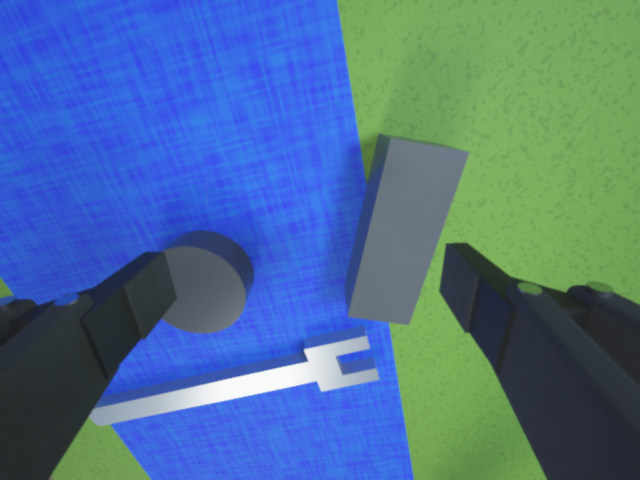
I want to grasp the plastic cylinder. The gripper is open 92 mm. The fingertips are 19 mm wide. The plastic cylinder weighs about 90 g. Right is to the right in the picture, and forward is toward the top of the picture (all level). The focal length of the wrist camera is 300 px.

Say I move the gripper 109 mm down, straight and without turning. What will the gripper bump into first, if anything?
The box

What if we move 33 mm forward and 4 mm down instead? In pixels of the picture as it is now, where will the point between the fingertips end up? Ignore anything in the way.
[303, 173]

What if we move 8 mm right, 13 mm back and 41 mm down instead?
[326, 253]

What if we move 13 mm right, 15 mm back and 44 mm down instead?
[337, 254]

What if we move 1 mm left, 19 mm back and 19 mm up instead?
[298, 356]

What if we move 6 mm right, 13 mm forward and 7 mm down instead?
[323, 228]

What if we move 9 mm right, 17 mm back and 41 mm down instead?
[329, 261]
